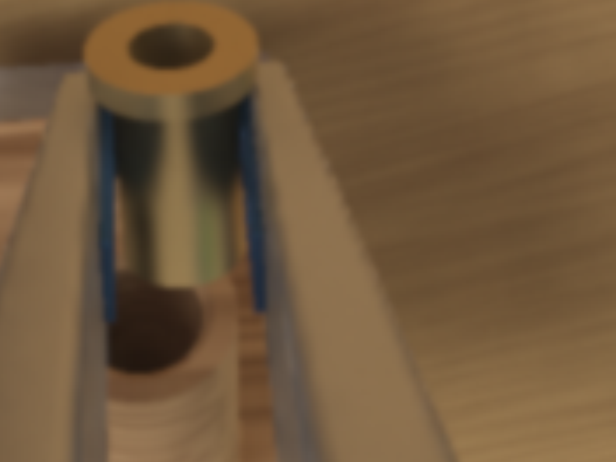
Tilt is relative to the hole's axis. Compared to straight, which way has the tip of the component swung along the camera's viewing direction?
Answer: Toward the camera

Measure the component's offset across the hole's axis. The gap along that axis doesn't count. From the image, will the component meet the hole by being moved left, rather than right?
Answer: Yes

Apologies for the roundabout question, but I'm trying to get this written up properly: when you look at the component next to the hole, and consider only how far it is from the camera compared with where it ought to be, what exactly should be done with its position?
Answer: Move it farther from the camera

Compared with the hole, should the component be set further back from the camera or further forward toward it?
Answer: Further back
